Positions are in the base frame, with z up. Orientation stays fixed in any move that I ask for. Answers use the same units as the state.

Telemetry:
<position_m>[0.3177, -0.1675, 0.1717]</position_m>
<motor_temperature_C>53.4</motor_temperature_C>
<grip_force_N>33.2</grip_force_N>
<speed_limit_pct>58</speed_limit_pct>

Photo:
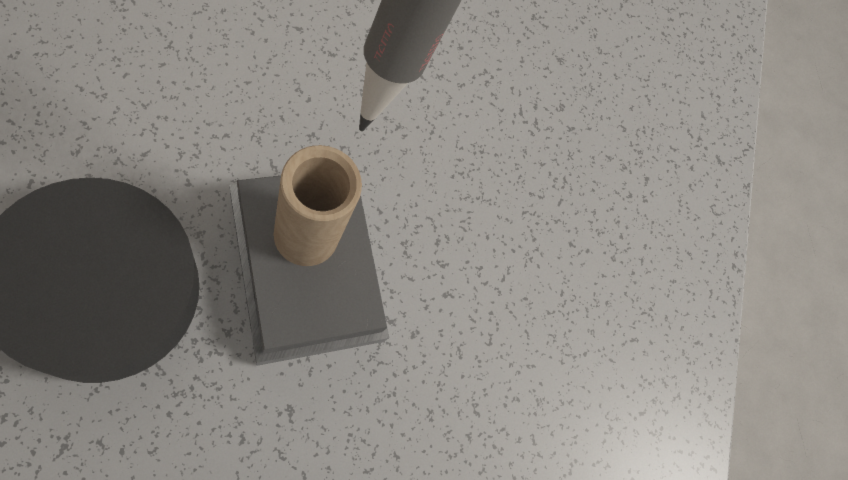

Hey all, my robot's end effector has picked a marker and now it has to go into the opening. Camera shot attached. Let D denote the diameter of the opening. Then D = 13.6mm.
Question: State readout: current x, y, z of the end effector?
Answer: [0.3177, -0.1675, 0.1717]
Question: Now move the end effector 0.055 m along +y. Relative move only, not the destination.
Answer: [0.0000, 0.0550, 0.0000]
